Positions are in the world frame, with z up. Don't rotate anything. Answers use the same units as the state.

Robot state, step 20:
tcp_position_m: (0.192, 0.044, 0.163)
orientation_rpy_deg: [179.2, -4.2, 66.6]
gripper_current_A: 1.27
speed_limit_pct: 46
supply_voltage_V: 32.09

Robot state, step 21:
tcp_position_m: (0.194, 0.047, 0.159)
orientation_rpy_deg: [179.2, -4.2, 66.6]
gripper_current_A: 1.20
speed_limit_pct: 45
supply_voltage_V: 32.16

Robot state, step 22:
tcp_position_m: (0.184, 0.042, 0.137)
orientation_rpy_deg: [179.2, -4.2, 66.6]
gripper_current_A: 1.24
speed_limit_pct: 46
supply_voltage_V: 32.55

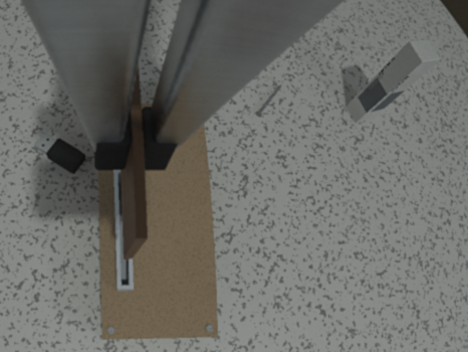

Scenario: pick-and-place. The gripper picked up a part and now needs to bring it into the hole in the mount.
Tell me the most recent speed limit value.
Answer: 46%

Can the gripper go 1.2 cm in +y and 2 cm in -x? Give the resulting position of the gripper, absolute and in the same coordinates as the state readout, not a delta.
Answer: (0.164, 0.054, 0.137)
